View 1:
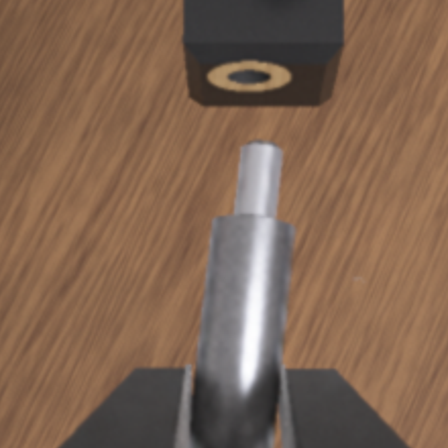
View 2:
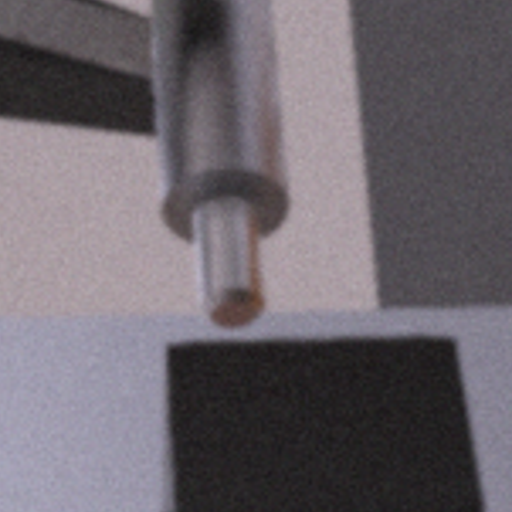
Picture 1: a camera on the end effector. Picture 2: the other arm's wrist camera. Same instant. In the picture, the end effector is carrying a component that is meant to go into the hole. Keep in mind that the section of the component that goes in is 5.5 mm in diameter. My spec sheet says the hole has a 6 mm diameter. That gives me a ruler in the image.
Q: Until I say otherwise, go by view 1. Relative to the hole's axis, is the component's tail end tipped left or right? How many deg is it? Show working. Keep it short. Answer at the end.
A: Leading end at (262, 144)
30 mm back along its center line: (238, 371)
If it were straight, that would be at (262, 372)
The difference has a component of 24.6 px left
At about 7.93 px/mm, that's 24.6 / 7.93 = 3.1 mm
Its tail end leans asin(3.1 / 30) = 6° that way, so its leading end points right
=> left, 6 degrees
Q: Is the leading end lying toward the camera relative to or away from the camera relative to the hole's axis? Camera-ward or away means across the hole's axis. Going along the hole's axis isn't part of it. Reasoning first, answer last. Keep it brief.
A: View 1: leading end at (262, 144), hole at (249, 76)
View 2: leading end at (233, 315), hole at (252, 392)
Let g be the gap along the axis, d the offset away from view 1's camera, and s the offset to the right in view 1
s ≈ 1.8 mm
In view 1 it looks 8.8 mm out along the axis: 0.94 g + 0.34 d = 8.8
In view 2 it looks -1.0 mm across the axis (right is positive): 0.99 d - 0.11 s = -1.0
Solving: g = 9.7 mm, d = -0.8 mm
=> toward
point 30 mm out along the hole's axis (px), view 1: (248, 298)
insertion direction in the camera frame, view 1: [0.01, -0.98, 0.21]
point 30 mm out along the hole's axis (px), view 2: (229, 126)
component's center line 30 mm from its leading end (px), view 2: (213, 42)
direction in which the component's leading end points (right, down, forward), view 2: [0.08, 0.83, -0.56]
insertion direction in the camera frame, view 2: [0.09, 0.76, -0.64]
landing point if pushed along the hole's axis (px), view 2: (240, 407)
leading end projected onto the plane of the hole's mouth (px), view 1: (262, 74)
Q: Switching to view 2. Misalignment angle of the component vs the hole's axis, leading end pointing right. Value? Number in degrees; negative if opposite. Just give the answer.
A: 0
